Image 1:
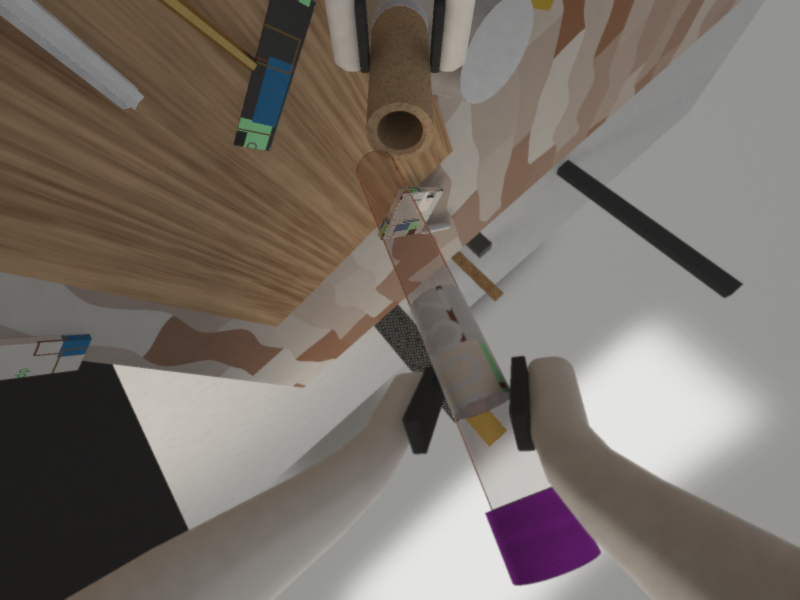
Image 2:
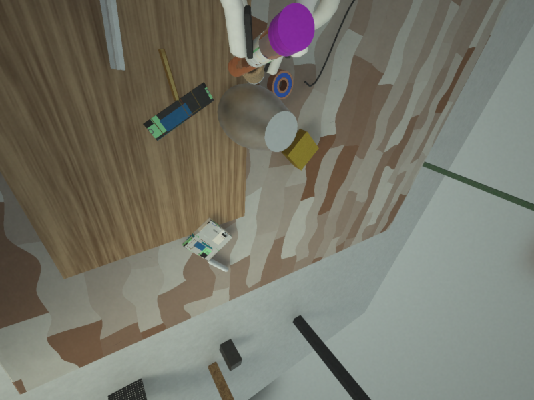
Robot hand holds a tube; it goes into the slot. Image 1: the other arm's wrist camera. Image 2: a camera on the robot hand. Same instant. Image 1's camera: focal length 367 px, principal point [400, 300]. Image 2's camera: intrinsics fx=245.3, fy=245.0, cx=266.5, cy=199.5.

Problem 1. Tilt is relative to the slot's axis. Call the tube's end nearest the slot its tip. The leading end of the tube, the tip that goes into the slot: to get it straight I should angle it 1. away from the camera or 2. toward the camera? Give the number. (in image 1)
2

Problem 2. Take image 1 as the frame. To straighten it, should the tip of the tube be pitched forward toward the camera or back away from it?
The tip should be pitched forward toward the camera.

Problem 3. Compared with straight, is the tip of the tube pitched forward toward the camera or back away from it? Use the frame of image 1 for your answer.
The tip is pitched back away from the camera.

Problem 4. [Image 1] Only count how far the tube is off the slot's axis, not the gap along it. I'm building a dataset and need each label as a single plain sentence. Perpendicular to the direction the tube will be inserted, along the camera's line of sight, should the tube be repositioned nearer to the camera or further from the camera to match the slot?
It should be repositioned nearer to the camera.

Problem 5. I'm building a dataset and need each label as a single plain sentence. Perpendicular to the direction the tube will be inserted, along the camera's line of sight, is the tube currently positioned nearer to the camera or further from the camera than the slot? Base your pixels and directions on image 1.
It is positioned further from the camera.

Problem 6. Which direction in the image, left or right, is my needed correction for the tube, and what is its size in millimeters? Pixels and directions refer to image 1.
Right, 6.5 mm

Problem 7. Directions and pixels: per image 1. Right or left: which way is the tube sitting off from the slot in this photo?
left

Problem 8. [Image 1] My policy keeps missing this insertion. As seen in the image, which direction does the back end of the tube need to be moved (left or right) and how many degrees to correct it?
Left, 18 degrees

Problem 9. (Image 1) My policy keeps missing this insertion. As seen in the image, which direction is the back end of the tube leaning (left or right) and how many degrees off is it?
Right, 18 degrees
